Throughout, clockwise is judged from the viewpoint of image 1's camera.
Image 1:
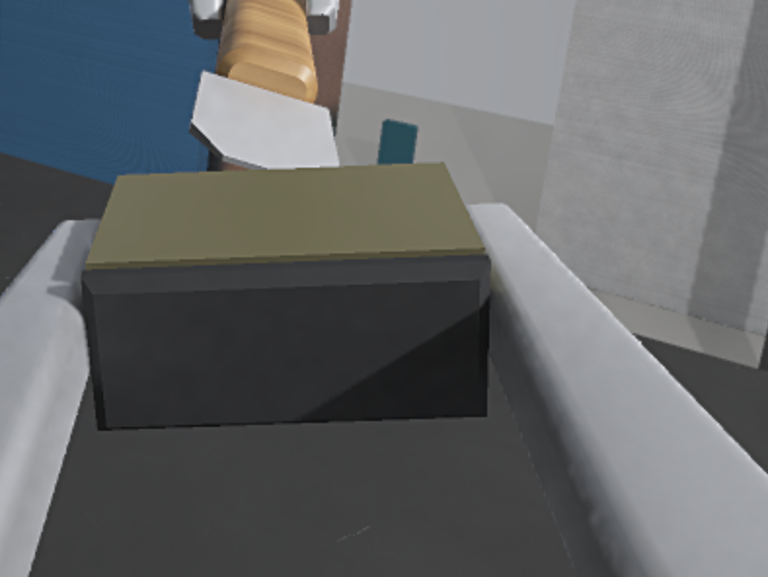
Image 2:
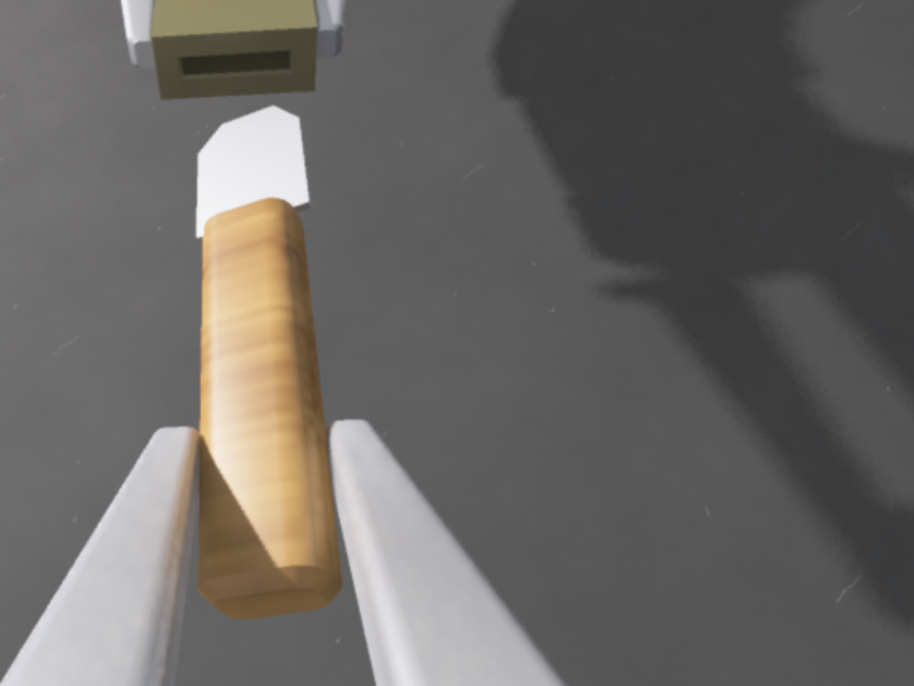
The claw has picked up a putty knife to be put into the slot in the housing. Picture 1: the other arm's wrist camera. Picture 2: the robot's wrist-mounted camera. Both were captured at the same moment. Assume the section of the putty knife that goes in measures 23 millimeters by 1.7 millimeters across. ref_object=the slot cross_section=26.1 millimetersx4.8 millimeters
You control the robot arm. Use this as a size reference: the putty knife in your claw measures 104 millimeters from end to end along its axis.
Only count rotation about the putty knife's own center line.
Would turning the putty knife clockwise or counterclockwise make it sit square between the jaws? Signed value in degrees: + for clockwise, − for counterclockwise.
-20
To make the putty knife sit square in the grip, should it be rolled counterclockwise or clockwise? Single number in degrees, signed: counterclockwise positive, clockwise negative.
+20
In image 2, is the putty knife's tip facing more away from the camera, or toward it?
Away
